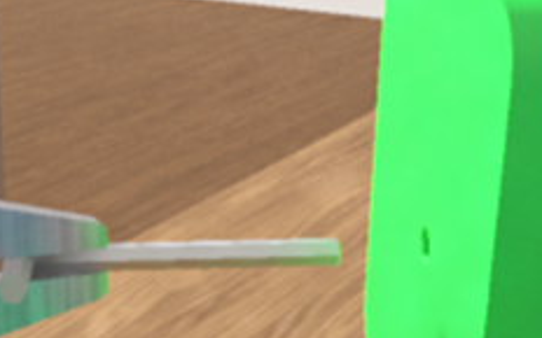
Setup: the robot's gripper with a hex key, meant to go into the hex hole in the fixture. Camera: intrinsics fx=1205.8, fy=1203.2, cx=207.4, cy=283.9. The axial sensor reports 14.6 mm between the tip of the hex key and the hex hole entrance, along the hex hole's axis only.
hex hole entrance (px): (424, 244)
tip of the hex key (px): (338, 251)
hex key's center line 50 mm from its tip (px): (23, 259)
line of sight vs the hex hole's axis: 75°
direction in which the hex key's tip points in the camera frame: [1.00, -0.03, 0.09]
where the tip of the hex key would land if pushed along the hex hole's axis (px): (427, 249)
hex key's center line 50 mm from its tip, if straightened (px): (23, 259)
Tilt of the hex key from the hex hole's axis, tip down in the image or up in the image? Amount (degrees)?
0°
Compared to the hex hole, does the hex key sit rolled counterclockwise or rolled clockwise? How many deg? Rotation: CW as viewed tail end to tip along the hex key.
Unclear from this view: probably between 13° clockwise and 26° counterclockwise. A closer look or another angle would help.
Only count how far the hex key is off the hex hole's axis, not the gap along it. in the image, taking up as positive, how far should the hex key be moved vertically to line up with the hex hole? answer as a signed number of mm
+1 mm
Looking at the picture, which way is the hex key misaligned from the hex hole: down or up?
Down
